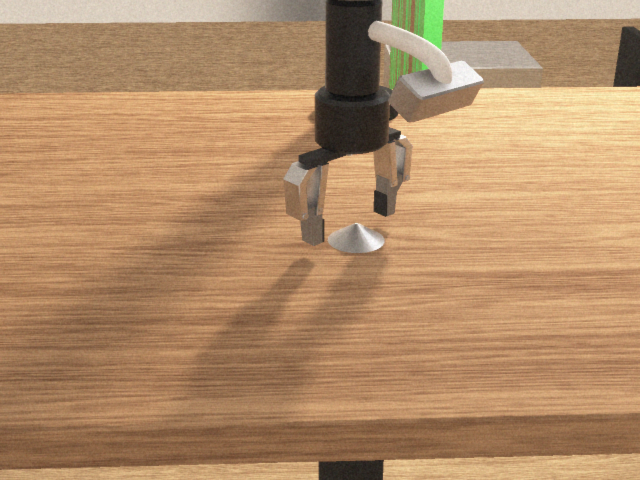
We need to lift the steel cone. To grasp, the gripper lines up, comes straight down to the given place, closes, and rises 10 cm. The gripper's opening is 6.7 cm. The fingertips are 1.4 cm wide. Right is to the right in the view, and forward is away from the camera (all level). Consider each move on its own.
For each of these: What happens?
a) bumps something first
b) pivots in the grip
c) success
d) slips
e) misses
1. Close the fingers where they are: d
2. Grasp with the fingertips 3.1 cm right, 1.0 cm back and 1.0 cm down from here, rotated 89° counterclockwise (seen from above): a
